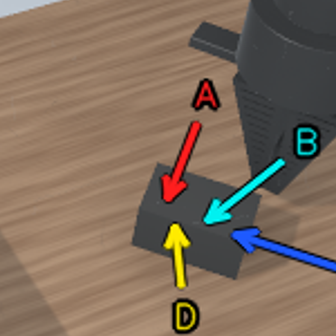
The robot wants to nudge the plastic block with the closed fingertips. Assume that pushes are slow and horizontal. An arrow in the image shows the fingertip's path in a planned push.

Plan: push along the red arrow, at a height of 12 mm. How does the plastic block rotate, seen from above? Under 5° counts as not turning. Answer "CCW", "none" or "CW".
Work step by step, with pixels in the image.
The push goes from [196, 125] to [167, 197].
In the image, it goes mostly down.
The center of mass is at [195, 220].
The push's line passes left of the center of mass.
Pushing down, left of the center of mass, turns it counterclockwise.
Answer: CCW
